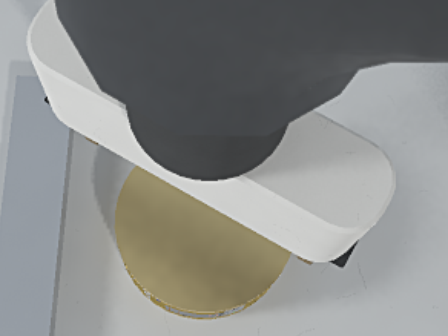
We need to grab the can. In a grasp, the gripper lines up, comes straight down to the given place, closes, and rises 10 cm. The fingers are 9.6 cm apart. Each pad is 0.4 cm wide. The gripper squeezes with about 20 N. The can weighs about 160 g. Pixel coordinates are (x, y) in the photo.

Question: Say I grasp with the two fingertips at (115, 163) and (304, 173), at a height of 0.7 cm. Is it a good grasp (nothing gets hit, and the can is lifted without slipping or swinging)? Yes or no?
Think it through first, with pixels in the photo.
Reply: Way in: clear.
The fingers overlap it by 2.8 cm from their tips.
They meet a corner or a slope.
That's too steep for friction to hold.
Answer: No
